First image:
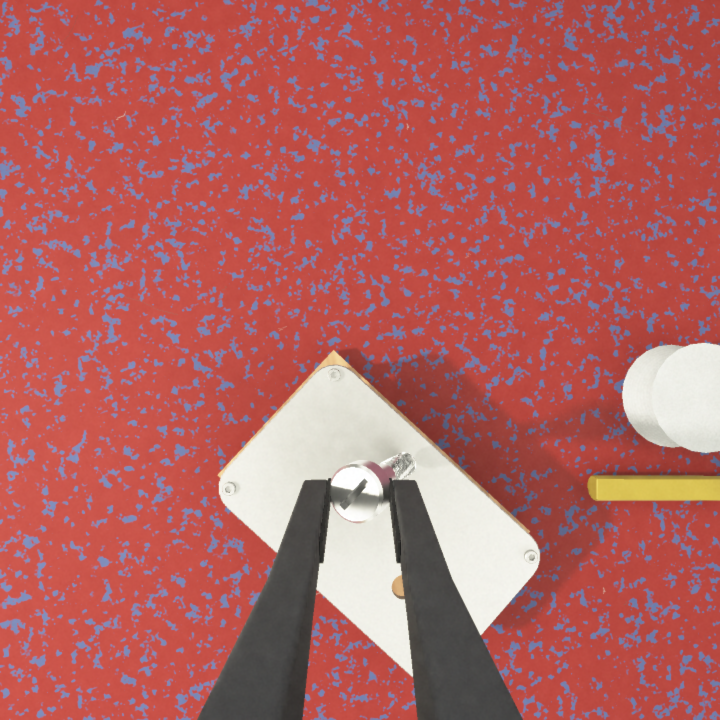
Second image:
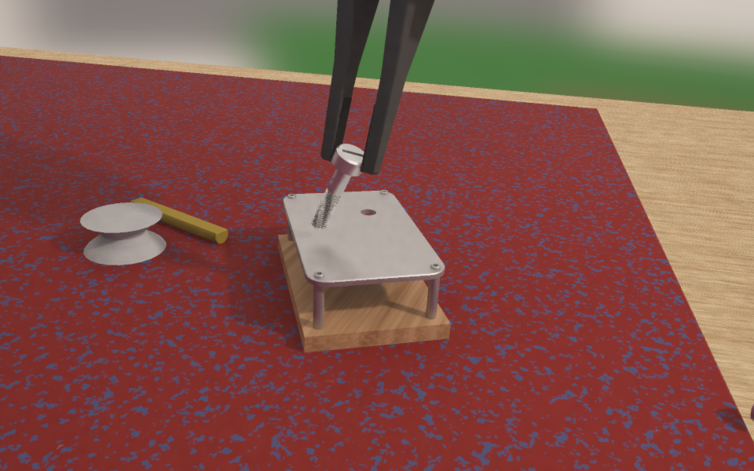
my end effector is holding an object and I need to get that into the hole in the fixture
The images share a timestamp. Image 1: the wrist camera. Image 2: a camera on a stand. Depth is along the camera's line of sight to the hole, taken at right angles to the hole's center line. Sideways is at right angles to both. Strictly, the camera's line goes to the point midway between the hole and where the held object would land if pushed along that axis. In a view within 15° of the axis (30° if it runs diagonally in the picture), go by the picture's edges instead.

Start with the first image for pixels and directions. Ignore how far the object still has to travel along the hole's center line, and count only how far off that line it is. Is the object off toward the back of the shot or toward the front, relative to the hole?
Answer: Toward the front
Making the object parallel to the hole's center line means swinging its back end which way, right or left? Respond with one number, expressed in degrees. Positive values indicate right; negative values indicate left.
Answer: +23.0
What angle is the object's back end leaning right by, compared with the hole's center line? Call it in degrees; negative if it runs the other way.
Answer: -23.0
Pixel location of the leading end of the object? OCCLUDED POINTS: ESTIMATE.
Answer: [405, 463]
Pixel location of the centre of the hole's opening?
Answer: [403, 587]
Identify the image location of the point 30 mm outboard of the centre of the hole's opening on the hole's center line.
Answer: [417, 631]
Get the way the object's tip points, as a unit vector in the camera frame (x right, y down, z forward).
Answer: [0.38, 0.02, 0.92]
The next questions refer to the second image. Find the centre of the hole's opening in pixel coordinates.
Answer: [368, 212]
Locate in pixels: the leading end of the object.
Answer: [318, 224]
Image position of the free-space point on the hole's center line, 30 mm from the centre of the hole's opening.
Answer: [370, 159]
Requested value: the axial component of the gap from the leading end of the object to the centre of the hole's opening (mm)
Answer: 7.7
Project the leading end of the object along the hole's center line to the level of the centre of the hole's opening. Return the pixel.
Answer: [318, 239]
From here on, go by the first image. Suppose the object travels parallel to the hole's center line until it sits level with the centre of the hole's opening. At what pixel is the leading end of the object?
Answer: [402, 460]
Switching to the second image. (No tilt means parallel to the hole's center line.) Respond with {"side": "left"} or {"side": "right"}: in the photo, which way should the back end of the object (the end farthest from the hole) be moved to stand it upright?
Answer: {"side": "left"}
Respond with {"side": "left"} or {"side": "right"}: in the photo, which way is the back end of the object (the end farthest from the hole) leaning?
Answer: {"side": "right"}
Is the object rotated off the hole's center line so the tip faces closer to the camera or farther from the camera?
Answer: farther
